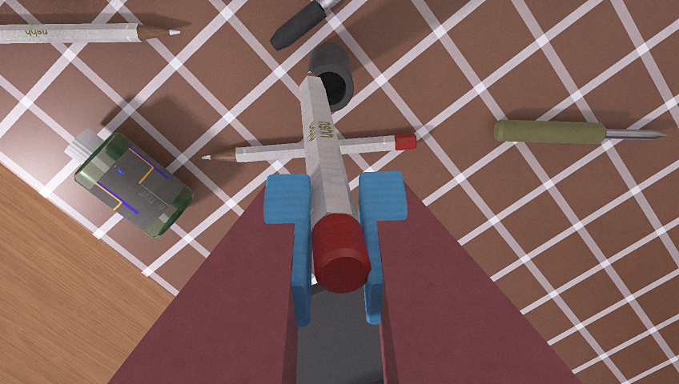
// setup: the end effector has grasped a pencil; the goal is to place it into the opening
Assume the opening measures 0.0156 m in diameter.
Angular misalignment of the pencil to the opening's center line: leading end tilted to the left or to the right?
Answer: Left
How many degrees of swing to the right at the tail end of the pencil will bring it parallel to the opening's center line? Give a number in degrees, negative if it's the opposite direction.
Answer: -5
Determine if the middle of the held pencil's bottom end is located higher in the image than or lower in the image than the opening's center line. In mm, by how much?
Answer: Higher, 12 mm
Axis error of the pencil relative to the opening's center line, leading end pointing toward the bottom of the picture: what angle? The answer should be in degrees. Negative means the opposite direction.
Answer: -2
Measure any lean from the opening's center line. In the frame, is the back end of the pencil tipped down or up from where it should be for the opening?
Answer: down
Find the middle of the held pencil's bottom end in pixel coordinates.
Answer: x=309, y=72
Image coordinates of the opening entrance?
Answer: x=329, y=88
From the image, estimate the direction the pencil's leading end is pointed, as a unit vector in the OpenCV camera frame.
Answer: [-0.10, -0.48, 0.87]
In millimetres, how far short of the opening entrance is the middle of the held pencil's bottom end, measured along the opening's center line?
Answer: Hard to tell from nearly end-on: about 3 to 26 mm. A look from the side would help.
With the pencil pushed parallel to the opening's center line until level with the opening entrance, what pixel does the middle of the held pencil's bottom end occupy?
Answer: x=311, y=62
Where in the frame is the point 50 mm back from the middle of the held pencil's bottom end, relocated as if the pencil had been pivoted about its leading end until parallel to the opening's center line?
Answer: x=303, y=108
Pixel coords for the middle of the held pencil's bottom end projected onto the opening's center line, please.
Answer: x=329, y=101
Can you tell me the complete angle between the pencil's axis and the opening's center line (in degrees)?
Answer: 5 degrees
